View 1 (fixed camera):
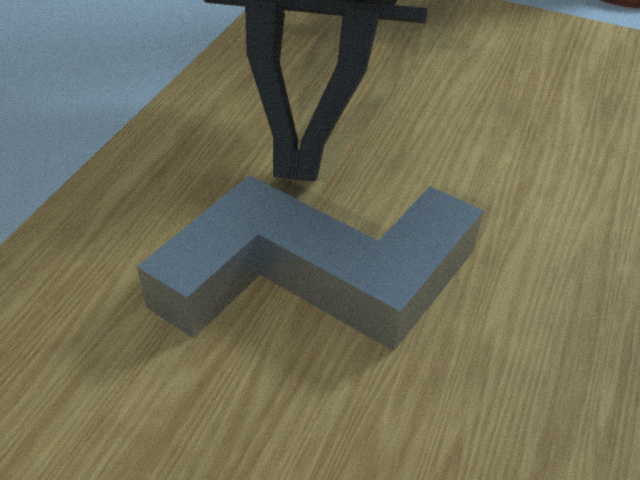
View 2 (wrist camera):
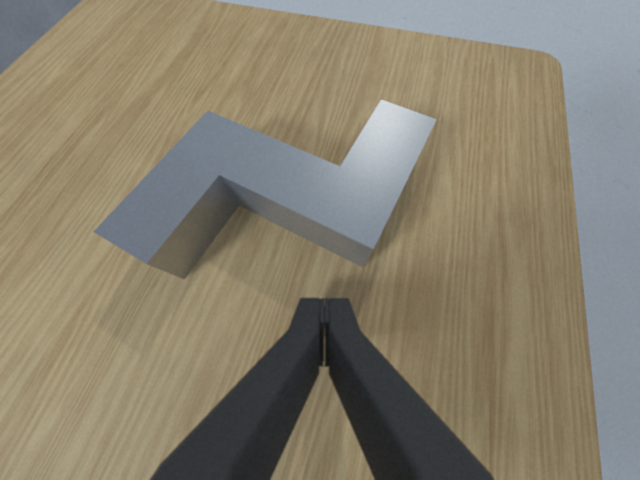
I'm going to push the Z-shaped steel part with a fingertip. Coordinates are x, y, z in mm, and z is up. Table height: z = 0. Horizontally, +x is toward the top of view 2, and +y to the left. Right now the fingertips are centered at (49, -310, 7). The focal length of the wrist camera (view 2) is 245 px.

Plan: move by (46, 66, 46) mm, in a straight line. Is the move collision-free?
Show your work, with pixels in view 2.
Path of the gripper's tip: (324, 318) to (107, 151)
Height above the table: 7 mm to 53 mm
Nothing is in the way.
Answer: Yes.
